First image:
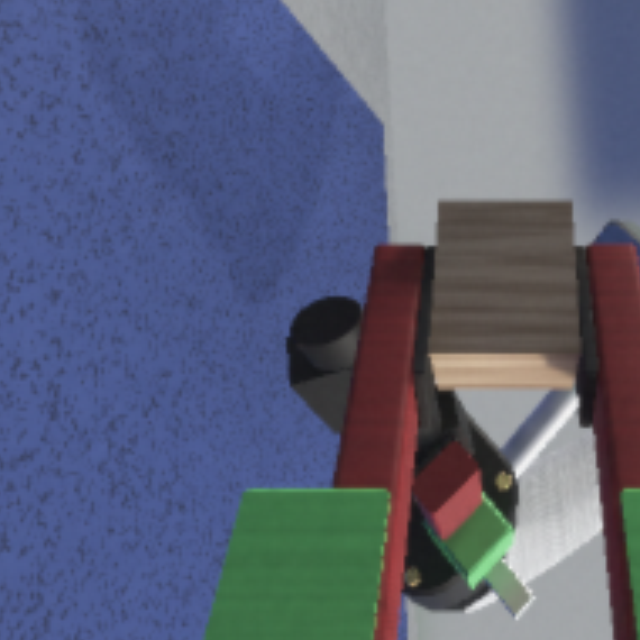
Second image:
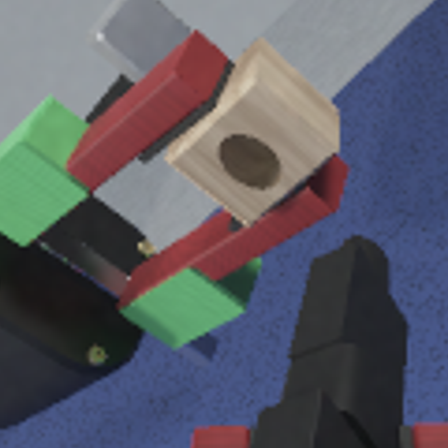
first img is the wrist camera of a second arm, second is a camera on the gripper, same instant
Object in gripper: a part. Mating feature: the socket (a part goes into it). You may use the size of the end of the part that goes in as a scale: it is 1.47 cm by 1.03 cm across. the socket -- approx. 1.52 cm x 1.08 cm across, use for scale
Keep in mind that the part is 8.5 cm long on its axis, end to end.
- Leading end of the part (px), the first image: (325, 320)
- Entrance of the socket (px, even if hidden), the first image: (502, 320)
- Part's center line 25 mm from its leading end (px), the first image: (360, 367)
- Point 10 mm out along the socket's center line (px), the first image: (502, 338)
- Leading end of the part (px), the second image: (365, 260)
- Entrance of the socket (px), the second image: (250, 162)
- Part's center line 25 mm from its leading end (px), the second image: (355, 329)
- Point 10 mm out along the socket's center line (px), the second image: (247, 187)
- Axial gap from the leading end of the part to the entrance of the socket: 2.3 mm
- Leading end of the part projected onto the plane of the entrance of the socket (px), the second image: (365, 254)
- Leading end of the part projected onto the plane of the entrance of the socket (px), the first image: (323, 315)
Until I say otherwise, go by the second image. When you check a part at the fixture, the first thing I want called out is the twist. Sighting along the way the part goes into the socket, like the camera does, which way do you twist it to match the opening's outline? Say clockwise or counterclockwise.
counterclockwise
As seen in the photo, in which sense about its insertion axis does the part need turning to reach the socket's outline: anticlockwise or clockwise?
anticlockwise
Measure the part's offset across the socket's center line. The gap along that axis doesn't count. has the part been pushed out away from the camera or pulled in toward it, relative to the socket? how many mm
pushed out away from the camera, 23.3 mm
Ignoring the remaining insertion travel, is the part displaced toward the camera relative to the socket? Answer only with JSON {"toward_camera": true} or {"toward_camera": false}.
{"toward_camera": false}
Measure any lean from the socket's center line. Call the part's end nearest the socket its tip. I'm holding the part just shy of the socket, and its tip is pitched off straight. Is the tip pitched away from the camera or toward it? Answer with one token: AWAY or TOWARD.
AWAY
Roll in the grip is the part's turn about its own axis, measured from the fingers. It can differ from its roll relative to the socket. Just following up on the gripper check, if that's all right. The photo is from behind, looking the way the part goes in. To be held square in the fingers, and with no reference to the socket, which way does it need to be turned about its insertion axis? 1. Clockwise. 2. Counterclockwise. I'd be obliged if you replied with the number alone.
1
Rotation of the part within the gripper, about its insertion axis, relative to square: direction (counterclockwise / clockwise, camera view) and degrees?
counterclockwise, 29°
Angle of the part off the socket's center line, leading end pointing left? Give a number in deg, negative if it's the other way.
-7
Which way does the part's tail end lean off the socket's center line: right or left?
Left
